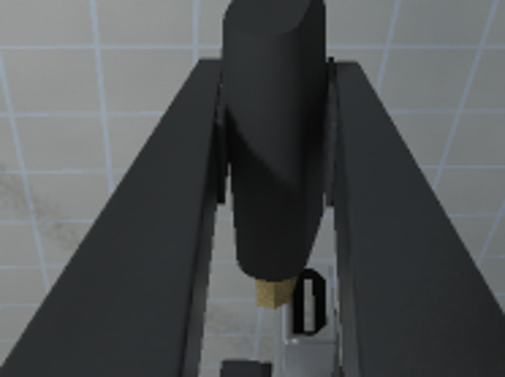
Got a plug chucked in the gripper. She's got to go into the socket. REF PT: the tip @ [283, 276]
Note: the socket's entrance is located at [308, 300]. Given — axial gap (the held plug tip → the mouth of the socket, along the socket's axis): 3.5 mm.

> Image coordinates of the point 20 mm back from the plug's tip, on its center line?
[280, 177]

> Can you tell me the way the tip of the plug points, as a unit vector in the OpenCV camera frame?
[0.04, 0.75, 0.65]

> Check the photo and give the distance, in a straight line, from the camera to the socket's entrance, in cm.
14.9 cm

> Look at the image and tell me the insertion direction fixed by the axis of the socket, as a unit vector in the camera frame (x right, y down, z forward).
[-0.01, 0.79, 0.61]

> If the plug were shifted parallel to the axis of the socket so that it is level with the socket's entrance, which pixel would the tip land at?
[283, 292]

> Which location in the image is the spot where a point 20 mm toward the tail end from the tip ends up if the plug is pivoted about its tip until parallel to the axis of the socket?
[287, 173]

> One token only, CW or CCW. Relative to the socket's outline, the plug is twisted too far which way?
CW

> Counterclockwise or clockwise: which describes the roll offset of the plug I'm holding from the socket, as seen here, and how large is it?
Clockwise, 14°.

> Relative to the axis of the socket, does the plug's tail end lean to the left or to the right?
left

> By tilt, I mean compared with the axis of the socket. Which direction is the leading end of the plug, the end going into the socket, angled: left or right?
right

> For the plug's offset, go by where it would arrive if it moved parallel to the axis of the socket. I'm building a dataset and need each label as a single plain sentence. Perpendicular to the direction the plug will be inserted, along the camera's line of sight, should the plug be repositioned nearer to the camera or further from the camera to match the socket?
It should be repositioned nearer to the camera.

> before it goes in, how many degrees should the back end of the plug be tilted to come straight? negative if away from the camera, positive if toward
-3°
